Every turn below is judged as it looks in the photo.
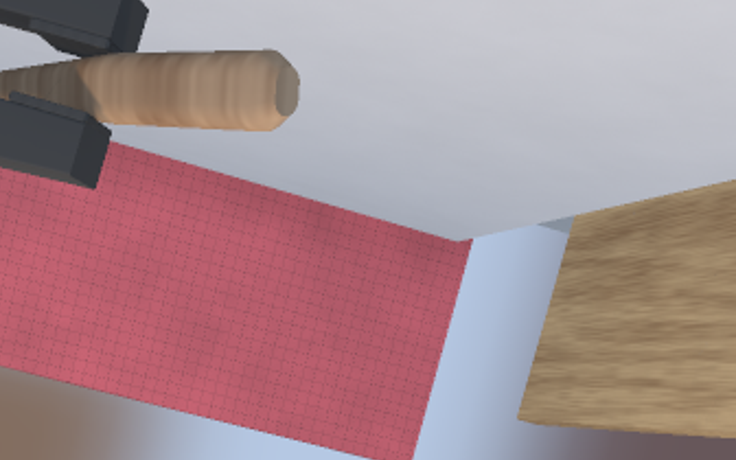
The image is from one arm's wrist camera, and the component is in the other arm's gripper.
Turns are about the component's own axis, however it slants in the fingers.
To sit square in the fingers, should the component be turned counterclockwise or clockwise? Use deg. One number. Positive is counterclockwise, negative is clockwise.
-18
